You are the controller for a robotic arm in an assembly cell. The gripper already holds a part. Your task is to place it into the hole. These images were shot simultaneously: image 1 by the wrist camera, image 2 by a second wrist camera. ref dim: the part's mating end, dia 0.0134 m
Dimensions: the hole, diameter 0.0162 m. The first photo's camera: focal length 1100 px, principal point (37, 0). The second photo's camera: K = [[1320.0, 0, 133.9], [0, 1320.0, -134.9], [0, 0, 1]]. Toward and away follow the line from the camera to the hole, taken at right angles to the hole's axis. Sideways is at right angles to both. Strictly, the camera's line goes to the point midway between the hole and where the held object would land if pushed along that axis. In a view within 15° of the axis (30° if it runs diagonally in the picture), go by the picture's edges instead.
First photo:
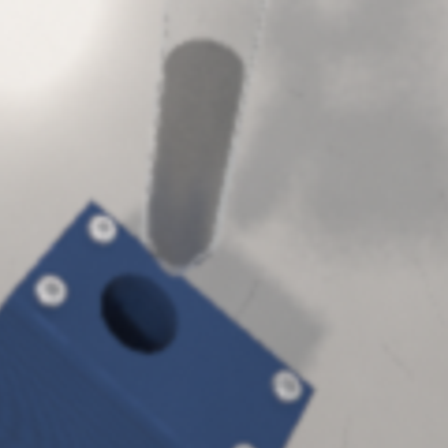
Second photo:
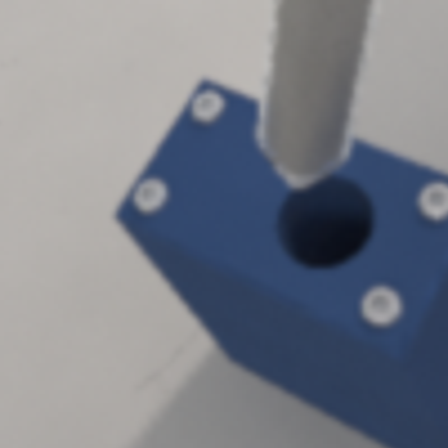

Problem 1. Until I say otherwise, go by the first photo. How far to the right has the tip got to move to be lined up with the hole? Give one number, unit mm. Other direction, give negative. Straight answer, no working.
1.0
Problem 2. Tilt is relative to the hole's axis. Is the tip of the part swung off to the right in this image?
Yes.
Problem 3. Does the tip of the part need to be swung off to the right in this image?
No.
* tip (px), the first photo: (174, 267)
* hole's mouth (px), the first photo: (139, 312)
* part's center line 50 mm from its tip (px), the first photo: (200, 94)
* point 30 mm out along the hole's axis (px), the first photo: (211, 236)
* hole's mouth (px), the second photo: (324, 221)
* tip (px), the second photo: (297, 178)
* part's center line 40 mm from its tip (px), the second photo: (321, 19)
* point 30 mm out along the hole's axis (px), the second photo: (267, 123)
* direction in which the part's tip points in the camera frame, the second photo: [0.01, 0.68, 0.73]
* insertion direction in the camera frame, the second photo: [0.37, 0.65, 0.67]
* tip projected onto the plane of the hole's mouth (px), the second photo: (326, 228)
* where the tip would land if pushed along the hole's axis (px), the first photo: (138, 306)
